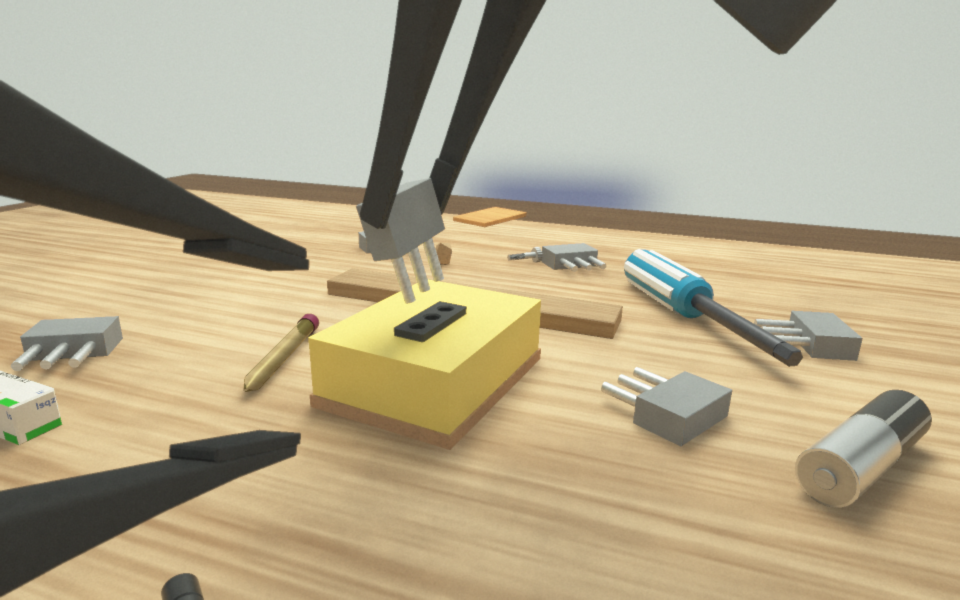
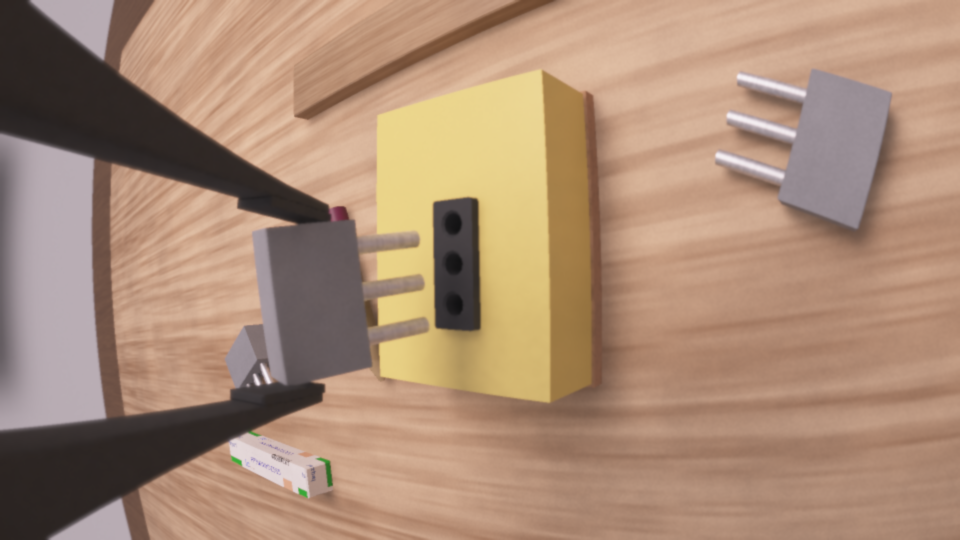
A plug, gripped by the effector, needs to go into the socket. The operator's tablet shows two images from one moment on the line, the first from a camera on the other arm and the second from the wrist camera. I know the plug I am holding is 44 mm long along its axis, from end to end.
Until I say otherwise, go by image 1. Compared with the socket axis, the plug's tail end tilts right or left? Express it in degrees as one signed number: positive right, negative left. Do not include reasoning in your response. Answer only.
-15.7

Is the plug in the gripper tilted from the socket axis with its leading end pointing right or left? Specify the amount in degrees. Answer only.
Right, 15.7°

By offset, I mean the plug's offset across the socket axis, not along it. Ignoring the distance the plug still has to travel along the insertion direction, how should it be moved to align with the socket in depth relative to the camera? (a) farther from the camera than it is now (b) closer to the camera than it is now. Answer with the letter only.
a

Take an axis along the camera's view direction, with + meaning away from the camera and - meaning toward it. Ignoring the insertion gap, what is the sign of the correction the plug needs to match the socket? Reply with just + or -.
+

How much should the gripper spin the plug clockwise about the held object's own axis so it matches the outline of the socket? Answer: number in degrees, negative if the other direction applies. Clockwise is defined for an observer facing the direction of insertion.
0.0

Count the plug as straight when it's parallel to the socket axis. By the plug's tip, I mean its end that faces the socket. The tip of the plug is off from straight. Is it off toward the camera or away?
toward

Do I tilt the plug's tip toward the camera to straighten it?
No.
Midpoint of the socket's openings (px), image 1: [431, 316]
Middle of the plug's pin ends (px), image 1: [425, 290]
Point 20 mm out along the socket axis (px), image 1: [431, 273]
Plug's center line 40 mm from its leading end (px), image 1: [397, 200]
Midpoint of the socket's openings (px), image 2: [452, 264]
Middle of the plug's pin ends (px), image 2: [420, 282]
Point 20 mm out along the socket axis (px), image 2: [404, 264]
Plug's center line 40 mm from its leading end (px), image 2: [282, 304]
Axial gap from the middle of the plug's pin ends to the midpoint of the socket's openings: 14 mm
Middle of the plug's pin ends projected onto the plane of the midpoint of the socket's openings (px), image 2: [452, 280]
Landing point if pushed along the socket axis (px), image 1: [425, 320]
